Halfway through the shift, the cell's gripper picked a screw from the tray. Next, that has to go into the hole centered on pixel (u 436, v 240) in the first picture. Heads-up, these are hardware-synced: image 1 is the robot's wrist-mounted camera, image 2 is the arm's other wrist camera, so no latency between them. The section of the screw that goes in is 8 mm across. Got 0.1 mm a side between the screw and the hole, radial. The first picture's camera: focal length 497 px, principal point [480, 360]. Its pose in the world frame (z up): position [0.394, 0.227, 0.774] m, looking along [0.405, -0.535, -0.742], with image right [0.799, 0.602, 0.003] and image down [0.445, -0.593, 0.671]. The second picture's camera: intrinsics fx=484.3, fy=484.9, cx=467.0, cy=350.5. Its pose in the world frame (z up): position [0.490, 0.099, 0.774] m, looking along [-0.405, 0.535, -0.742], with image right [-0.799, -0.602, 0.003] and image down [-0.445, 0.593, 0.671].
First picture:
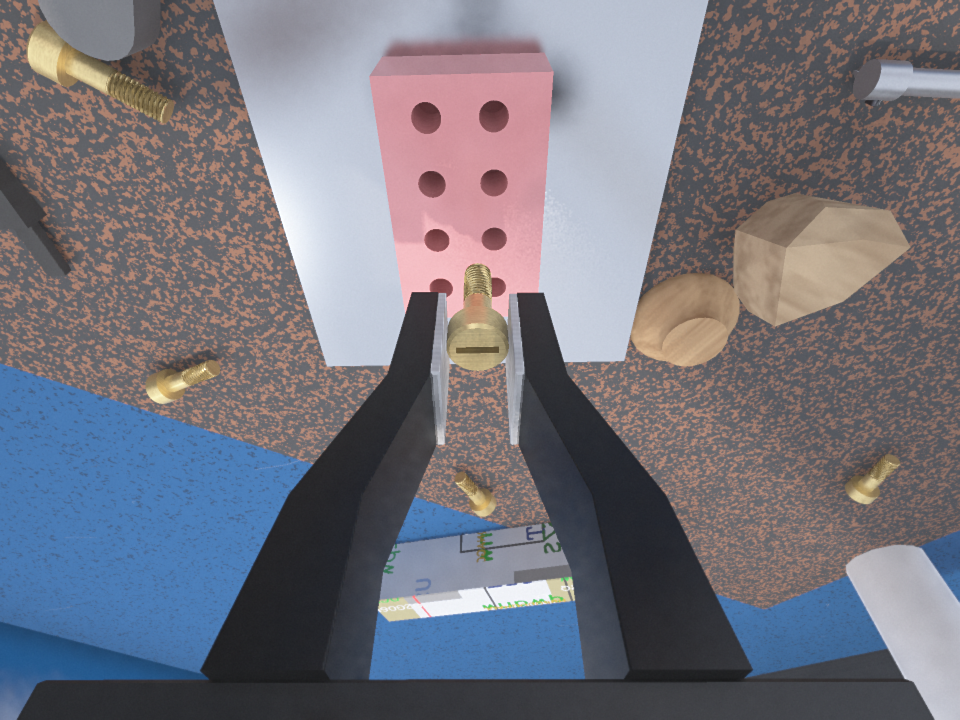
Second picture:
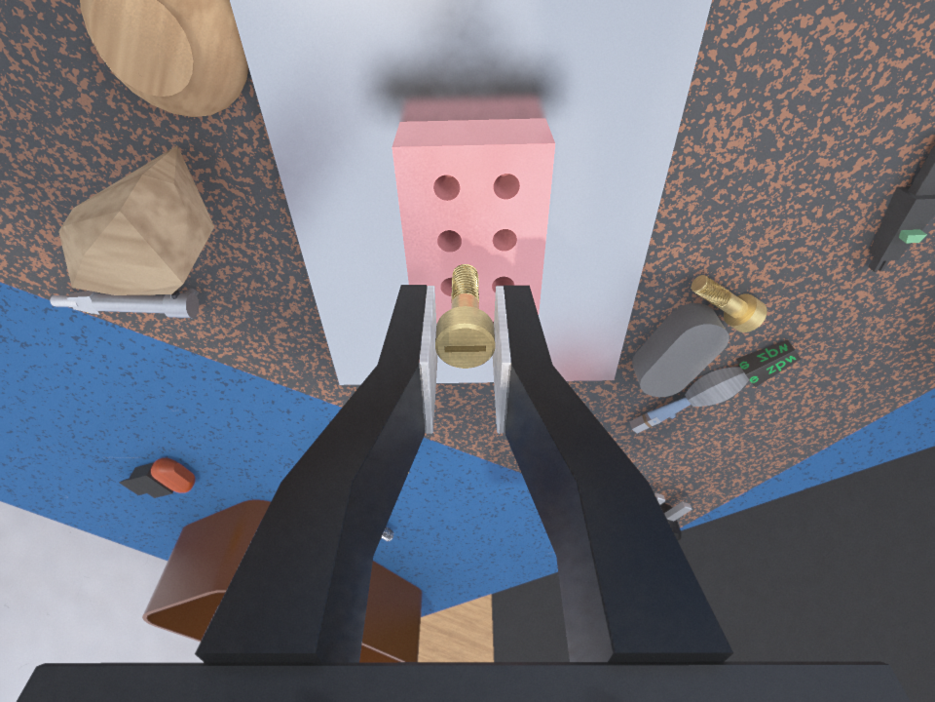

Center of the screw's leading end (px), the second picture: [465, 274]
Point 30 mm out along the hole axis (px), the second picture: [510, 292]
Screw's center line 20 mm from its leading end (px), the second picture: [465, 315]
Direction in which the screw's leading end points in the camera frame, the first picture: [0.00, -0.67, 0.74]
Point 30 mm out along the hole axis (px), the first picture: [430, 293]
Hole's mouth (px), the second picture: [504, 240]

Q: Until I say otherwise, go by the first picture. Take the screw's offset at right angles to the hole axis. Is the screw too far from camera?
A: No
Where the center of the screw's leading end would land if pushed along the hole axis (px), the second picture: [465, 240]
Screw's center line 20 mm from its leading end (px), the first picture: [477, 315]
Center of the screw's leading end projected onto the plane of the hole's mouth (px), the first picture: [477, 239]
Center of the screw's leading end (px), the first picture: [477, 274]
